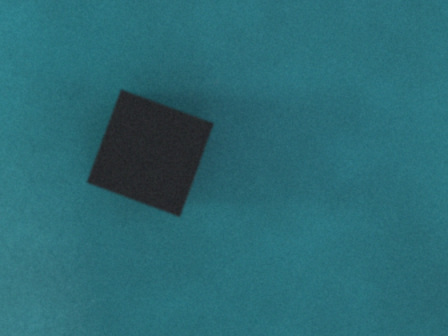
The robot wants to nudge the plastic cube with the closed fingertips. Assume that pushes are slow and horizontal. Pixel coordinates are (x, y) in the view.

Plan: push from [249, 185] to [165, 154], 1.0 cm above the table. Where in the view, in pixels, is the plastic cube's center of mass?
[150, 150]

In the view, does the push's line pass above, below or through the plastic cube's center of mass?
Through it

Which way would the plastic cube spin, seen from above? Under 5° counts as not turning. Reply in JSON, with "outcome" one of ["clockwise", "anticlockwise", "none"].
{"outcome": "none"}
